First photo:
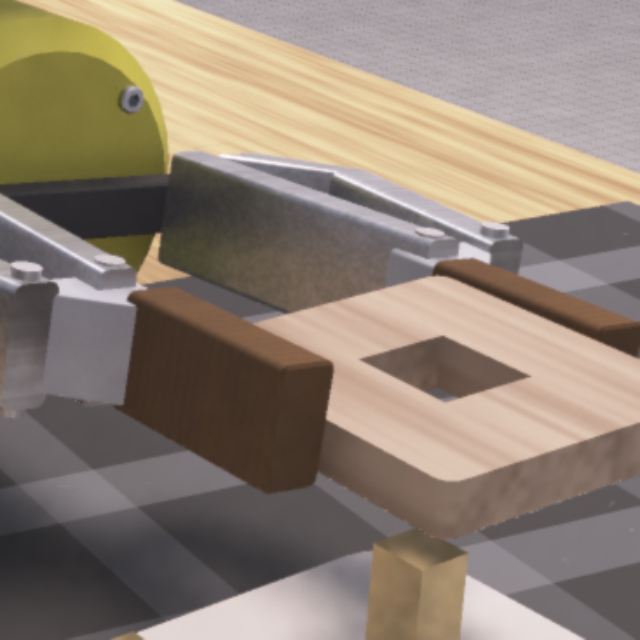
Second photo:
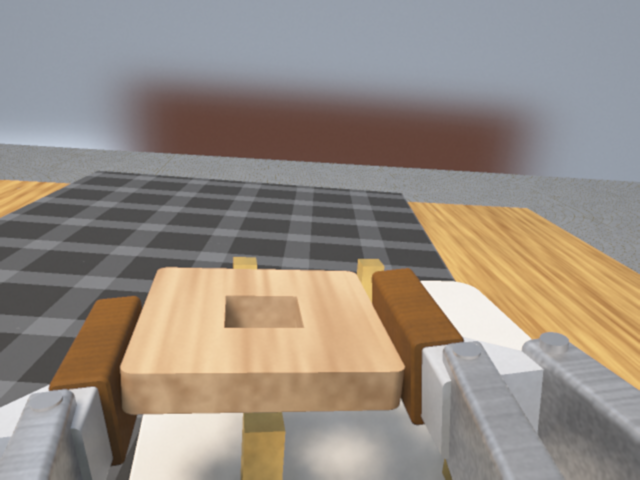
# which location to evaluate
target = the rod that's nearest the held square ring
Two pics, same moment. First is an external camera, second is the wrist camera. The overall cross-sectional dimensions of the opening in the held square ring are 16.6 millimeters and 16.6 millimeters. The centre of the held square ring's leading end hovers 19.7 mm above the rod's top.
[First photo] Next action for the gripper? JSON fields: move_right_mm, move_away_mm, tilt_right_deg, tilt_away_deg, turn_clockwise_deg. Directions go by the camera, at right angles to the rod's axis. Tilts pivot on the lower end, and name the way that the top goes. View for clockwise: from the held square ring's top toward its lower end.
{"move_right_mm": -0.8, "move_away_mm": -1.1, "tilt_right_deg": 0, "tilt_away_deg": 0, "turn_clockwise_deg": -2}
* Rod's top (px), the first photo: [420, 548]
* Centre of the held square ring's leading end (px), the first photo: [438, 422]
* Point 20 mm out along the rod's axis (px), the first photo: [432, 422]
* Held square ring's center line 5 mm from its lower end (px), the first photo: [441, 389]
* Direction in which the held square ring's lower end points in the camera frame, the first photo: [0.01, 0.95, 0.32]
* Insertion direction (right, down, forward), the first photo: [0.01, 0.95, 0.32]
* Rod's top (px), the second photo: [263, 419]
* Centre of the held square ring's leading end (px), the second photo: [261, 345]
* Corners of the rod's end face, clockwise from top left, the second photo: [243, 408], [281, 407], [285, 431], [244, 432]
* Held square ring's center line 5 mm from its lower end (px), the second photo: [262, 324]
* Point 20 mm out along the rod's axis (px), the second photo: [267, 343]
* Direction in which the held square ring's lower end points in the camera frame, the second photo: [-0.07, 0.95, 0.30]
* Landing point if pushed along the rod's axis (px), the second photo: [257, 420]
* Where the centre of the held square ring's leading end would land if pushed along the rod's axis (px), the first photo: [427, 545]
